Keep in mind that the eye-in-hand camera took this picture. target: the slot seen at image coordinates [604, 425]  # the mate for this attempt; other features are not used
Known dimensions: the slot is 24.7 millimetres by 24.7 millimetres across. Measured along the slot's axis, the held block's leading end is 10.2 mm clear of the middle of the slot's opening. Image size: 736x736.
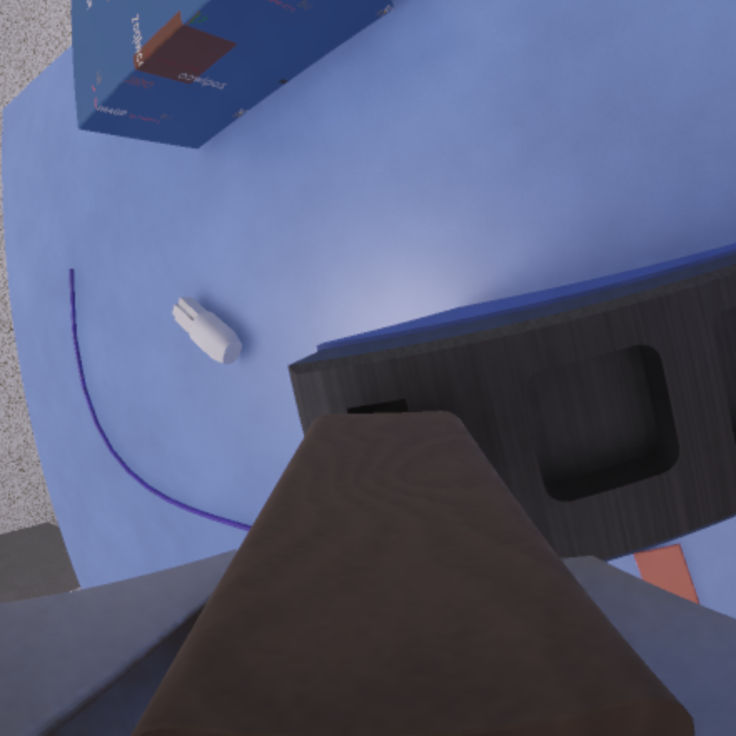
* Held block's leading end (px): [390, 485]
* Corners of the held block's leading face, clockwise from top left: [307, 413], [463, 409], [472, 547], [320, 554]
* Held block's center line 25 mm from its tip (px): [394, 549]
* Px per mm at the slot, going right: 5.8
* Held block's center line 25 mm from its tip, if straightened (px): [368, 554]
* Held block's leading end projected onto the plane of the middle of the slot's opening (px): [396, 466]
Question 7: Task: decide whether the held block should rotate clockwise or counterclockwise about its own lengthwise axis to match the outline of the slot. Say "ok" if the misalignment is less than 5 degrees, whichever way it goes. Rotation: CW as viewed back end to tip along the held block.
Counterclockwise
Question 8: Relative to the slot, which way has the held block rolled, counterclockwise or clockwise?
Clockwise
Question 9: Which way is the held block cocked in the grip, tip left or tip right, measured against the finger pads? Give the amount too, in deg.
Left, 10 degrees
